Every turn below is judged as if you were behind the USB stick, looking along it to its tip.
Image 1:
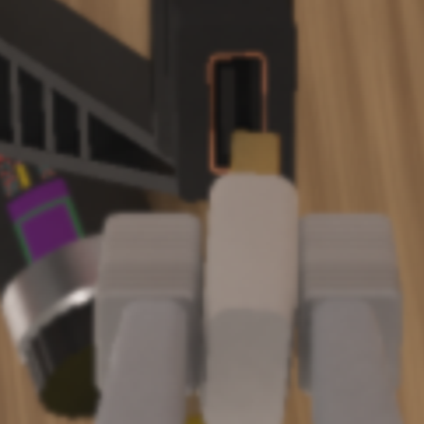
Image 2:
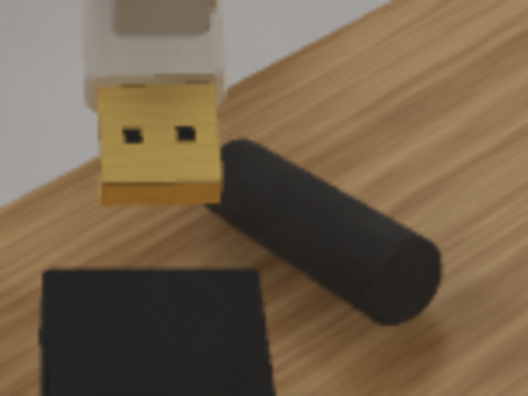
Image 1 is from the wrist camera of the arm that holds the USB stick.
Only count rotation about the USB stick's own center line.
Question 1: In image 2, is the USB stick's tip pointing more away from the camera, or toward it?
toward

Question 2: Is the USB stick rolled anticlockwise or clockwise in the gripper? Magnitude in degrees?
clockwise, 3.9°
